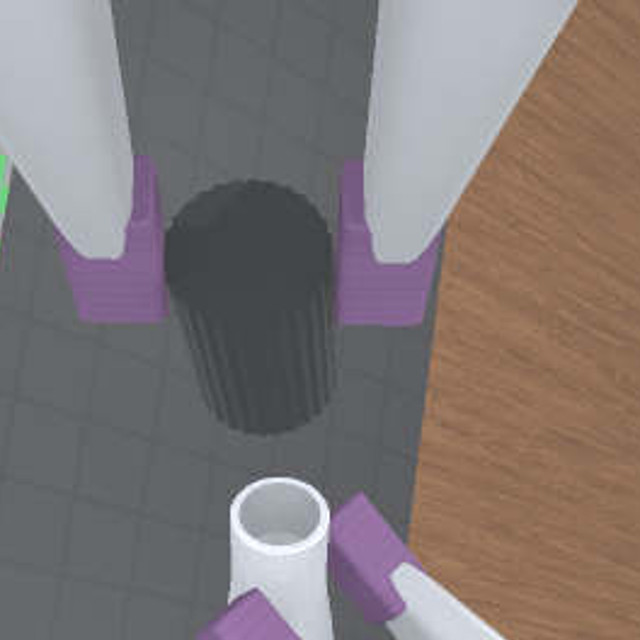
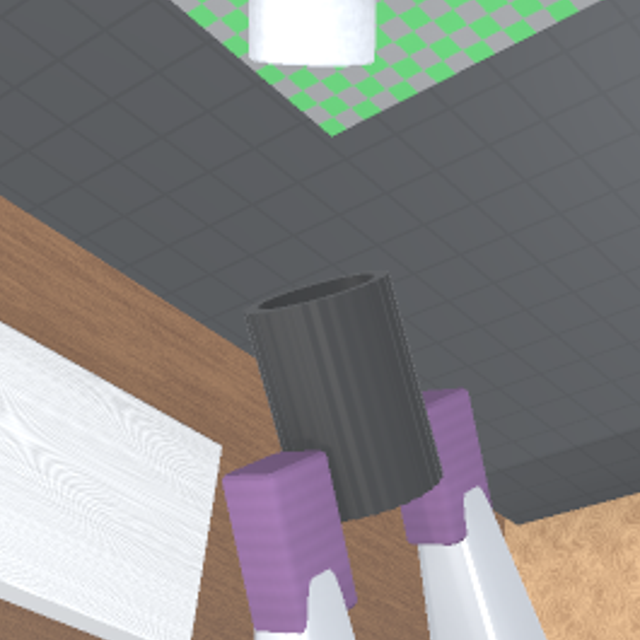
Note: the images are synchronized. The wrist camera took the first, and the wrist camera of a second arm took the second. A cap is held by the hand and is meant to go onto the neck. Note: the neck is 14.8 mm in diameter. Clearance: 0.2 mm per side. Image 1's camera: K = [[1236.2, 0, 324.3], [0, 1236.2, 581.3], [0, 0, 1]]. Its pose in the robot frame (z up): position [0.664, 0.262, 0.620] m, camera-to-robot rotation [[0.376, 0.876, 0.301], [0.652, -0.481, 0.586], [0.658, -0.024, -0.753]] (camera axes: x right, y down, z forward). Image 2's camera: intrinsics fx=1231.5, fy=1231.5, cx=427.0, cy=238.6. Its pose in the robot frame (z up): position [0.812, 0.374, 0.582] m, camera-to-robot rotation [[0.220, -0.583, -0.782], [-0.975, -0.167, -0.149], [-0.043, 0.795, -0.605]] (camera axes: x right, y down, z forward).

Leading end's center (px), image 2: (316, 291)
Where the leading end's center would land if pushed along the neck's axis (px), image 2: (319, 60)
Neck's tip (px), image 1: (279, 513)
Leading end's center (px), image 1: (267, 370)
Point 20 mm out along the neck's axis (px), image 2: (310, 227)
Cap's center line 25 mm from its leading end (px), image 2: (368, 480)
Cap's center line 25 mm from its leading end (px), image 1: (248, 259)
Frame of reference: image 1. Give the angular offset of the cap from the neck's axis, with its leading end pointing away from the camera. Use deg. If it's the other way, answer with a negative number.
17
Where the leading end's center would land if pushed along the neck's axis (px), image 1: (267, 510)
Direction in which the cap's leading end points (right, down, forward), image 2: [-0.25, -0.96, -0.10]
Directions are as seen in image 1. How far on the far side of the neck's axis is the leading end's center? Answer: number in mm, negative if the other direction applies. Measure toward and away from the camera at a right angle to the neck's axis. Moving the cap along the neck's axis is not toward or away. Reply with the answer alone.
0.5
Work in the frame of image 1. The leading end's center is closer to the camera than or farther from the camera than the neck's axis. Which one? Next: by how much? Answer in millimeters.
Farther, 0.5 mm
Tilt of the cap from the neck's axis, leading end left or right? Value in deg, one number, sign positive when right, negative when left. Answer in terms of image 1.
5
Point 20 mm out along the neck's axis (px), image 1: (281, 419)
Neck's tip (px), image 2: (312, 61)
